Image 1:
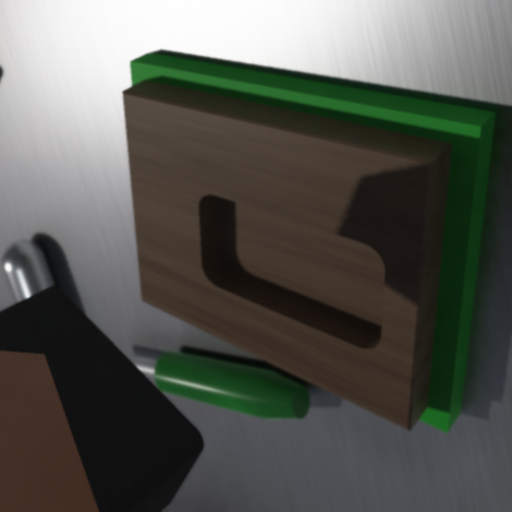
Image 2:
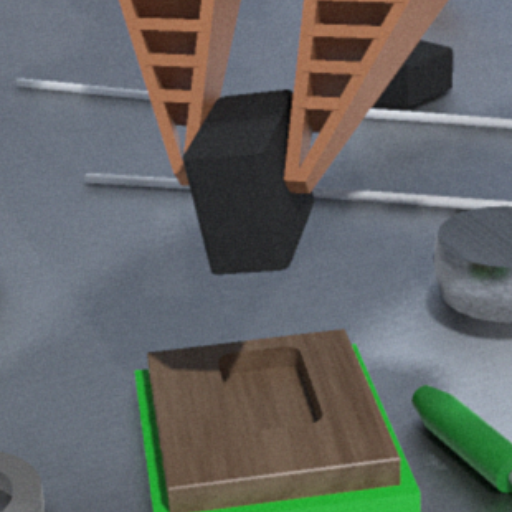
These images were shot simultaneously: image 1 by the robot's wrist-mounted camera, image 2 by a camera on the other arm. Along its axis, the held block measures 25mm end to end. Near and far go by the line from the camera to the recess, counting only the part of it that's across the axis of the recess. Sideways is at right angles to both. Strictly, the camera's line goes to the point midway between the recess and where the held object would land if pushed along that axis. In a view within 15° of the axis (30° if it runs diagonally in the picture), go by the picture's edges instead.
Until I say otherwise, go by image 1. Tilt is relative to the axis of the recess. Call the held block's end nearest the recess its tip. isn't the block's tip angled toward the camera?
no
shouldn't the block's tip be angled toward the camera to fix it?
yes
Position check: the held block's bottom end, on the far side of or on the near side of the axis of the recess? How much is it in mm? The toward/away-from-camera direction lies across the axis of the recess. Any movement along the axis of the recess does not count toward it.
2.7 mm to the far side
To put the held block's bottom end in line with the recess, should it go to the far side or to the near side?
near side
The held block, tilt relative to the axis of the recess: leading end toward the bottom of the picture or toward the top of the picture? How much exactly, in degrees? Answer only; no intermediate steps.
5° down
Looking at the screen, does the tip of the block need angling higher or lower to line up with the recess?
Higher
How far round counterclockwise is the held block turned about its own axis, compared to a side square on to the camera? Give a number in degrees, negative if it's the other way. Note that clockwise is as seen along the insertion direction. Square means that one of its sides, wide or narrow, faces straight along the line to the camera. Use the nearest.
+20
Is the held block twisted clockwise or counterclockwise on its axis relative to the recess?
clockwise
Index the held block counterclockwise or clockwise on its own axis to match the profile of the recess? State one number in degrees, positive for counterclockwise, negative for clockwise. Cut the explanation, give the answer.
+22
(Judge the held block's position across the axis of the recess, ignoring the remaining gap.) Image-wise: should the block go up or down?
Down
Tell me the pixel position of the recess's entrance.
(282, 267)
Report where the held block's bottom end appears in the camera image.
(107, 390)
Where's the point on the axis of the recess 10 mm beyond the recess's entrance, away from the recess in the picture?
(248, 297)
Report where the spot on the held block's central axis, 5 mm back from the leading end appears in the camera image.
(82, 406)
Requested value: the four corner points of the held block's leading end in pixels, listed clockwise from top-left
(52, 279), (210, 439), (166, 510), (27, 352)
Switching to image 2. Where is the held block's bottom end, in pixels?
(264, 236)
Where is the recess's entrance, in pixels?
(268, 386)
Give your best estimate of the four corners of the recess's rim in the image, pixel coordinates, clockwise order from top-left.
(215, 354), (298, 344), (325, 421), (235, 433)
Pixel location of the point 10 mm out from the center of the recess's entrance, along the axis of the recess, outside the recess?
(266, 347)
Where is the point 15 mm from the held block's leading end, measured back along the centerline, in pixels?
(249, 169)
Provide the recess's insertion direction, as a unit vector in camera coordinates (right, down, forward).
[0.05, 0.86, 0.51]
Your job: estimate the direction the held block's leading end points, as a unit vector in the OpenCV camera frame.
[0.20, 0.83, 0.52]
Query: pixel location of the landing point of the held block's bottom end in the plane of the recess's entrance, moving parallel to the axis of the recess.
(272, 396)
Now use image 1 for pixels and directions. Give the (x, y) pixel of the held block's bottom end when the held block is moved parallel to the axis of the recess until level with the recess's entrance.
(260, 260)
